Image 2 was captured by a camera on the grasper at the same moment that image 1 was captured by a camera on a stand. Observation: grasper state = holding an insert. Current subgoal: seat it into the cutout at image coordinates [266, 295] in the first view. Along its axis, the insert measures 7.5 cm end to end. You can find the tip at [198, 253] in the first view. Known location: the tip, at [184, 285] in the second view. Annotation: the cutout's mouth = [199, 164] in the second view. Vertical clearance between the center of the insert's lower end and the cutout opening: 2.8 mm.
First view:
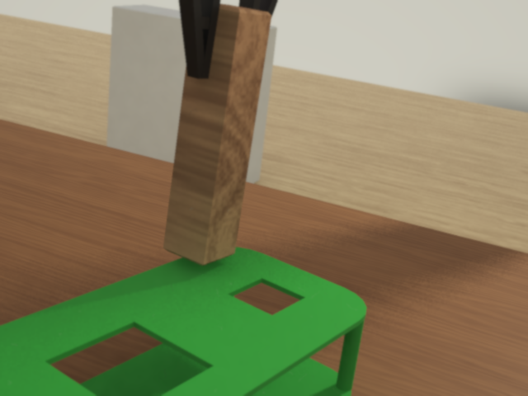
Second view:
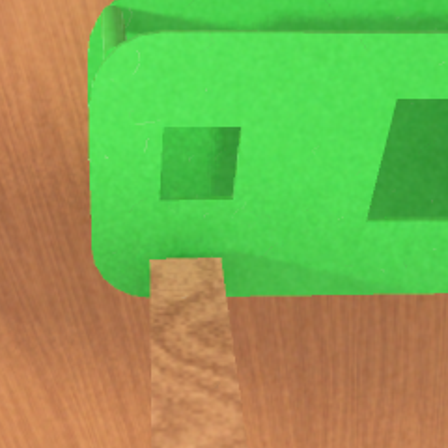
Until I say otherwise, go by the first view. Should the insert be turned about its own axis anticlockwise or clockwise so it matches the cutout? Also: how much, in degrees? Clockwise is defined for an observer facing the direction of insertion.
4° clockwise
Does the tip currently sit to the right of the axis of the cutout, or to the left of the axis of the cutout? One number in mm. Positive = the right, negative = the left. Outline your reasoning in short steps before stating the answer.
Tip at [198, 253], cutout at [266, 295]
Gap along the axis ≈ 2.8 mm
Pushed straight in, it lands at [198, 261]
Its miss has a component of 71.8 px to the left
Scale that way ≈ 3.32 px/mm
Offset = 71.8 / 3.32 = 21.6 mm
Answer: -21.6
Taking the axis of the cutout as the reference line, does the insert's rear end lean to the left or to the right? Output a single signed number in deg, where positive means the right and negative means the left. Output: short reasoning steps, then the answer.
Tip at [198, 253]
50 mm back along its center line: [221, 94]
If it were straight, that would be at [213, 95]
The difference has a component of 7.5 px to the right
At about 3.45 px/mm, that's 7.5 / 3.45 = 2.2 mm
Its rear end leans asin(2.2 / 50) = 3° that way, so its tip points to the left
Answer: +3
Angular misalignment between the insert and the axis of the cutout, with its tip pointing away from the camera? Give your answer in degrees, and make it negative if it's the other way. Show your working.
If it were straight, the insert would be seen about 66° from end-on
It's seen about 69° from end-on
Its rear end leans 69 - 66 = 3° further from the camera, so its tip points nearer to the camera
Answer: -3
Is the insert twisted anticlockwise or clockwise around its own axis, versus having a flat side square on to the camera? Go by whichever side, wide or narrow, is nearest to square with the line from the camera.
clockwise
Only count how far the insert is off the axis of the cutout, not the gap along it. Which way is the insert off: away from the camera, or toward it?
away
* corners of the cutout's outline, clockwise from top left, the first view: [227, 294], [262, 278], [305, 297], [272, 315]
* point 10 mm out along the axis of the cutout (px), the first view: [270, 264]
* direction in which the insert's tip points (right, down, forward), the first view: [-0.16, 0.95, 0.28]
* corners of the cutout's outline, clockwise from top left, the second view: [163, 127], [242, 127], [233, 199], [159, 200]
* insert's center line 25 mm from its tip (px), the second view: [189, 353]
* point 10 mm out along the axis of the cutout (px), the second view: [205, 187]
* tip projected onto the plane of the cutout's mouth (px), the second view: [183, 279]
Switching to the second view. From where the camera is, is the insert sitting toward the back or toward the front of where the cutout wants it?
back
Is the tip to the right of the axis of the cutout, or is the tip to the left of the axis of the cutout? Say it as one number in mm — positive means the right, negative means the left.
-9.0
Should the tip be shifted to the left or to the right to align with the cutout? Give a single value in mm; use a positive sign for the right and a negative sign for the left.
+9.0
